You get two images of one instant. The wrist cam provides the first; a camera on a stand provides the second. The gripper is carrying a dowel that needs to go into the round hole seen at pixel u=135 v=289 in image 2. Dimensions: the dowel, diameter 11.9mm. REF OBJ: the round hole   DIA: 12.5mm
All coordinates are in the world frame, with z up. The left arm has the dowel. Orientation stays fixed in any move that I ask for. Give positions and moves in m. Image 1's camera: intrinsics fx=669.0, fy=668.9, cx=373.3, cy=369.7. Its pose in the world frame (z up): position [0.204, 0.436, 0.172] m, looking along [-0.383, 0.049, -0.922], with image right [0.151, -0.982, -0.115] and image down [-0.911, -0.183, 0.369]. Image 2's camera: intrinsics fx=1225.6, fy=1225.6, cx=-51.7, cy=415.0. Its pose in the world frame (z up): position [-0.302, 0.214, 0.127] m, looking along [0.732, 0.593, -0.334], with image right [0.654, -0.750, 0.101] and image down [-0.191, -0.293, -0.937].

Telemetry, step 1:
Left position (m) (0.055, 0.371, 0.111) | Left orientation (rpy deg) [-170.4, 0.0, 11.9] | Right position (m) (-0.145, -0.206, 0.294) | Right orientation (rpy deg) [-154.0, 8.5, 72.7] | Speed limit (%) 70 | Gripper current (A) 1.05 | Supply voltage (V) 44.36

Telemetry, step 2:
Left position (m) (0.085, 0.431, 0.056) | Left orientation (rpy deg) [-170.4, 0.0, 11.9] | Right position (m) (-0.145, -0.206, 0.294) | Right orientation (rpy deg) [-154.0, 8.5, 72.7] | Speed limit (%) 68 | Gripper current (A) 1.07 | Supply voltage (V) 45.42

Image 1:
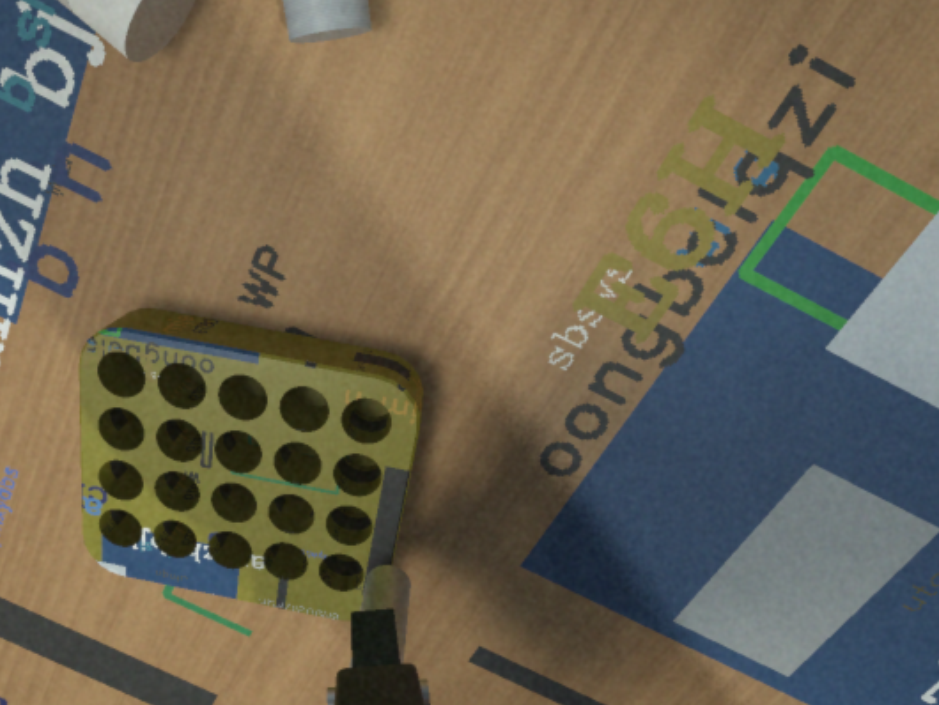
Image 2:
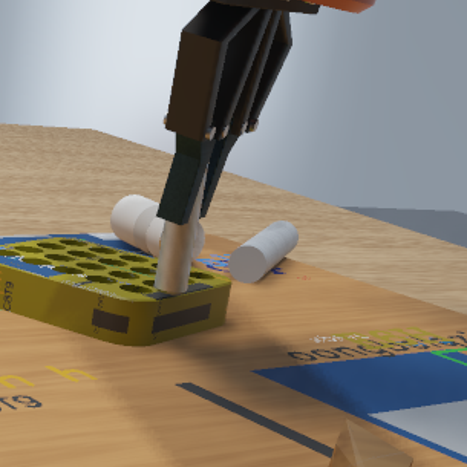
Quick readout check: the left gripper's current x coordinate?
0.085
